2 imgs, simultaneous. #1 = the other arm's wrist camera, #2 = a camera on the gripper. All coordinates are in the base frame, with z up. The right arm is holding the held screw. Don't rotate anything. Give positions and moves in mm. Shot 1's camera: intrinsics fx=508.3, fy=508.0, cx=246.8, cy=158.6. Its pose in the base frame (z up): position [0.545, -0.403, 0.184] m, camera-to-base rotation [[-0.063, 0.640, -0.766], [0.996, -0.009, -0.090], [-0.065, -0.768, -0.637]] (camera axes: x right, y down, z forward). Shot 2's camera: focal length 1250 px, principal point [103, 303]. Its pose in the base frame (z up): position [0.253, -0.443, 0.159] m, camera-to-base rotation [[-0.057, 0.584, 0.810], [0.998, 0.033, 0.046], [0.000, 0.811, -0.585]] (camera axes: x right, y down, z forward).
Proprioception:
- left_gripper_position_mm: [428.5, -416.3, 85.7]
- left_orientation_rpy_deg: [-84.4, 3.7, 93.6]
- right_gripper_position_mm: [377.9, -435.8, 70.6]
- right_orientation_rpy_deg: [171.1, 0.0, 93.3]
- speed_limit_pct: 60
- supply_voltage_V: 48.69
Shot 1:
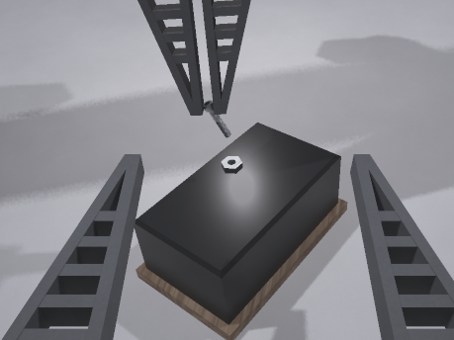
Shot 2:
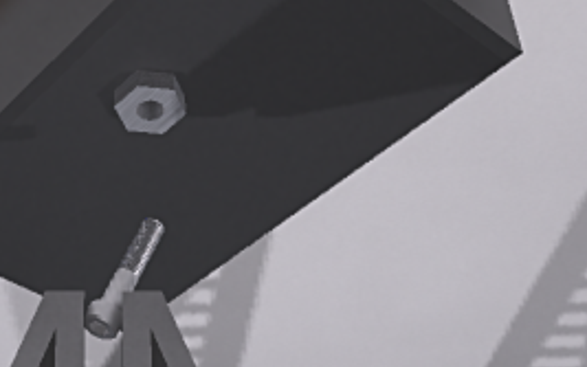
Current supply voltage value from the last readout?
48.69 V
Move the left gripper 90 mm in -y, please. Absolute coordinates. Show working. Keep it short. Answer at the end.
Now at [428.5, -416.3, 85.7]
Move by [0.0, -90.0, 0.0]
x: 428.5 + 0.0 = 428.5
y: -416.3 - 90.0 = -506.3
z: 85.7 + 0.0 = 85.7
Answer: [428.5, -506.3, 85.7]
